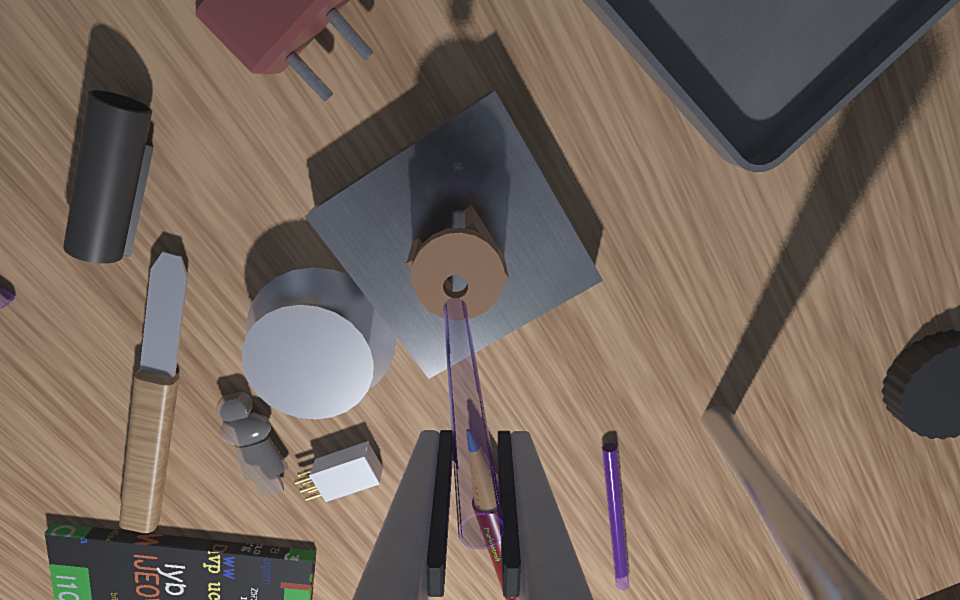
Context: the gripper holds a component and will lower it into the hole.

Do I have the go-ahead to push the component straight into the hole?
Not yet. Swing the component's back end 3° left, pivoting on its leading end. Then guide it straight in.

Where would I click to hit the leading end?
x=455, y=308

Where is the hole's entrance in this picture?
x=455, y=286

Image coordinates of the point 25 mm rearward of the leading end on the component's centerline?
x=459, y=346

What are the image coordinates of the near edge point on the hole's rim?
x=455, y=274

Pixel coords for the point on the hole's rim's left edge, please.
x=442, y=286

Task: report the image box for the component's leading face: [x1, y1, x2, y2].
[443, 297, 467, 319]

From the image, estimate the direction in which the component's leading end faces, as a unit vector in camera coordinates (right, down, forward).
[-0.09, -0.36, 0.93]

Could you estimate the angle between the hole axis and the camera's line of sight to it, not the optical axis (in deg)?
21

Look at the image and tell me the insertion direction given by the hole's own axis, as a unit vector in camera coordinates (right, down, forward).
[-0.03, -0.39, 0.92]

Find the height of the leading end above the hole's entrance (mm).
18.0

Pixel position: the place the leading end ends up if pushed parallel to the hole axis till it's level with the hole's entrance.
x=455, y=286
